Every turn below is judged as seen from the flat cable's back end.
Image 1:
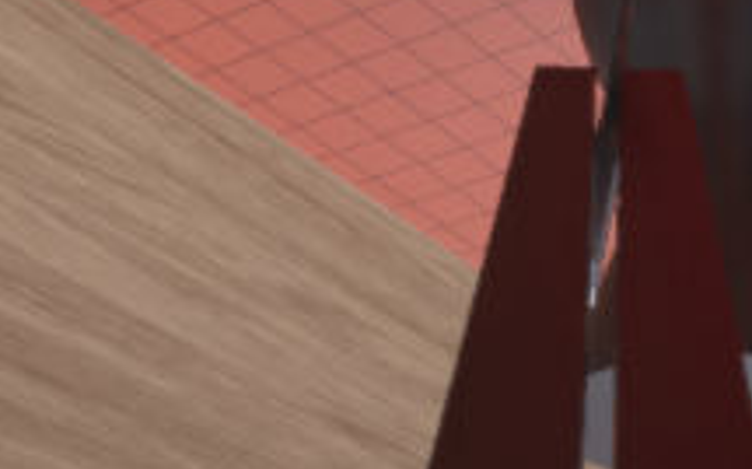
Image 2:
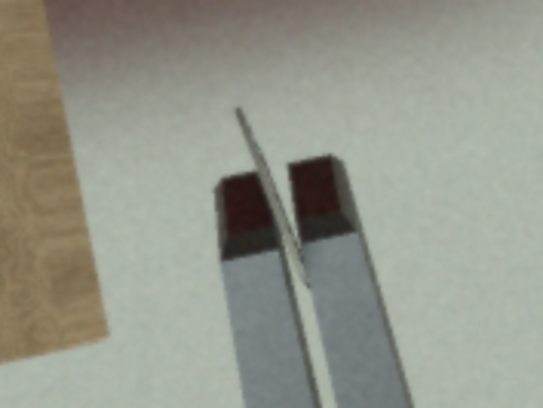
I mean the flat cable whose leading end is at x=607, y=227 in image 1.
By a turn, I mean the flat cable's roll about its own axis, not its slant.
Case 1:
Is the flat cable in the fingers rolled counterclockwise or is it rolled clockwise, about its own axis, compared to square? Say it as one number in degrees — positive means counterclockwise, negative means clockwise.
-9

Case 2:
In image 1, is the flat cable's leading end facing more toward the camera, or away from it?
Away
